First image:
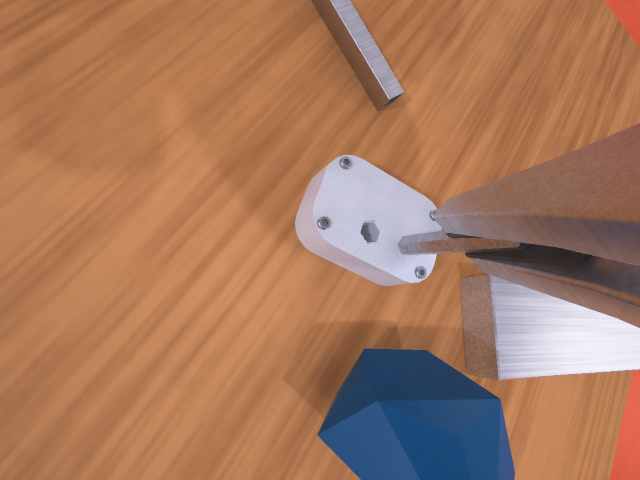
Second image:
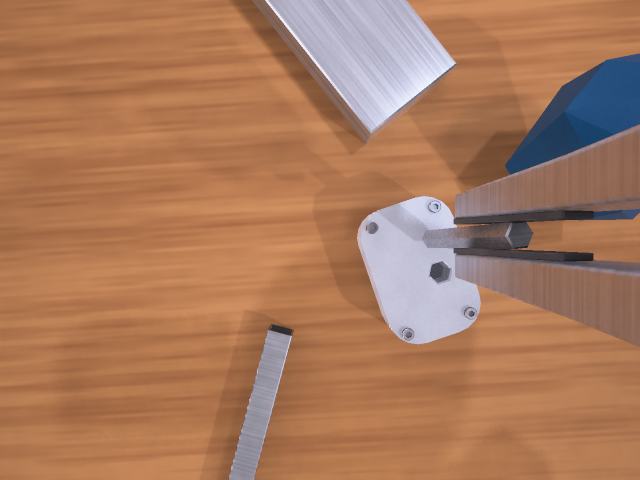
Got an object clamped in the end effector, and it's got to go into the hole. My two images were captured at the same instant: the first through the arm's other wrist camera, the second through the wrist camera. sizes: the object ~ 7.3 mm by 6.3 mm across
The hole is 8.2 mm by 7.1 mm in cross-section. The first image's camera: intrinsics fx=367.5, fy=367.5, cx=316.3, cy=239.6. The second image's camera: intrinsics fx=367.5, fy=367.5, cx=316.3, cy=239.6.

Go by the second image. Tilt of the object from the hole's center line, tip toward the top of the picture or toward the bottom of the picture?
Down
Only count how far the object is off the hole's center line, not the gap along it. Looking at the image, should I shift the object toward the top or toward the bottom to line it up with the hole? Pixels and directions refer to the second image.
Shift it toward the bottom of the image.
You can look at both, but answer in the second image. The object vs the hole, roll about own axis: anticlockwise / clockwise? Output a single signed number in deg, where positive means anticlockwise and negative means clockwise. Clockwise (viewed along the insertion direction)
-13.1
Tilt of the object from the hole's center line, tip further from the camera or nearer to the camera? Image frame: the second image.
Nearer
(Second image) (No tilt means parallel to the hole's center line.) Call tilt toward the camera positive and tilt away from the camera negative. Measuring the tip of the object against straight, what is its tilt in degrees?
+7.2°
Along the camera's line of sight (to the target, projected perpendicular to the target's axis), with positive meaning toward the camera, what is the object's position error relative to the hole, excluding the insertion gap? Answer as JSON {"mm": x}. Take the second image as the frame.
{"mm": 6.6}
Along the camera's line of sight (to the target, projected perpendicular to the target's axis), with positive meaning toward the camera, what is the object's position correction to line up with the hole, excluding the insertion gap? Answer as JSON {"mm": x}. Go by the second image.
{"mm": -6.6}
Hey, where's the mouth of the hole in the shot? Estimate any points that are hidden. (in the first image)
(371, 231)
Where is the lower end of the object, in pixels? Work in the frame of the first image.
(405, 245)
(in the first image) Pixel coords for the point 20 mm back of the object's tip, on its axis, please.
(443, 242)
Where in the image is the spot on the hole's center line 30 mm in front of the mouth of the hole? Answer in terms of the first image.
(429, 209)
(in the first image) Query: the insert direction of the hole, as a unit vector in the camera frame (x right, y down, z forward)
[-0.41, 0.18, 0.89]
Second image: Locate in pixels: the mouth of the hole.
(440, 272)
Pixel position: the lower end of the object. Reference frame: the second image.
(431, 238)
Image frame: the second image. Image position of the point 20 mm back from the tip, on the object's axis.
(458, 237)
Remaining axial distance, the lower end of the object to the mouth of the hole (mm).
2.8 mm
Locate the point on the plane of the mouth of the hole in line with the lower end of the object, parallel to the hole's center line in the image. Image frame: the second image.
(428, 238)
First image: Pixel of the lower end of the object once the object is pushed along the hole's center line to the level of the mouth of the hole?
(400, 247)
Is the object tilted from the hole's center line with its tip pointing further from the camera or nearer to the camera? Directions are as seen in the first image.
Further
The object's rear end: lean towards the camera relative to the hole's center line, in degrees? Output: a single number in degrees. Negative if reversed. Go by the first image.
5.7
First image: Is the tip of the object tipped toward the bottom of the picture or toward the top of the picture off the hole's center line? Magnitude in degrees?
5.5° up
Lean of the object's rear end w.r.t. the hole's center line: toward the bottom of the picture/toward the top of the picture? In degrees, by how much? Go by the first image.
5.5° down
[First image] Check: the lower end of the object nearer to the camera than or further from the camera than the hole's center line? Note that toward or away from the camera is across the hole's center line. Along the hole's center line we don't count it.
Further
